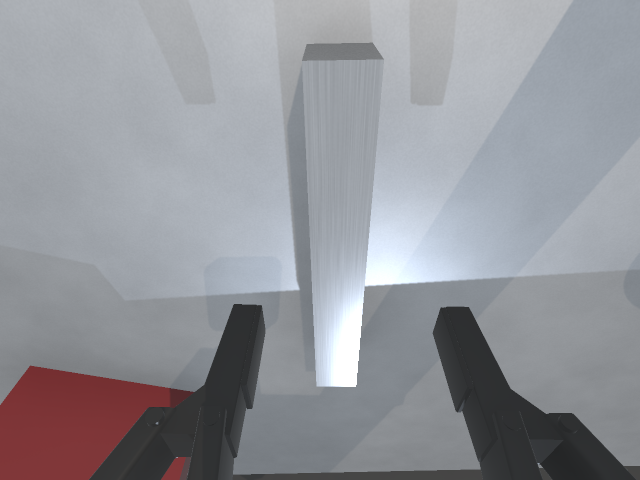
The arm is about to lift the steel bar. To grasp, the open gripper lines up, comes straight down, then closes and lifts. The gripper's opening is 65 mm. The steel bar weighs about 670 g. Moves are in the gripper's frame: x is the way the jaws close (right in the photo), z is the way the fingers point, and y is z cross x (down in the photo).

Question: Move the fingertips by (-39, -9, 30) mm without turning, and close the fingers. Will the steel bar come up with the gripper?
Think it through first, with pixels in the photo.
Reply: Open fingertips: (183, 249) and (333, 250)
Their height above the table: 8 mm
Way in: a finger hits the steel bar at (335, 267).
Answer: No

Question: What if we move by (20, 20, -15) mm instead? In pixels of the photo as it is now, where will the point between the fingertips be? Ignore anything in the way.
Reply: (402, 386)

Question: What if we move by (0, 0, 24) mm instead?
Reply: (346, 274)

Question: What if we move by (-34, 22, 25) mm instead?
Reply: (272, 306)

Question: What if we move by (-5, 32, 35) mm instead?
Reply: (333, 306)

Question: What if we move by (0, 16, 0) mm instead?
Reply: (347, 344)

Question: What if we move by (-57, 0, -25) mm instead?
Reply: (176, 377)

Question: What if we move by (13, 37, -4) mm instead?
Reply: (376, 383)

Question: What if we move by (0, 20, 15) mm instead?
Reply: (345, 321)
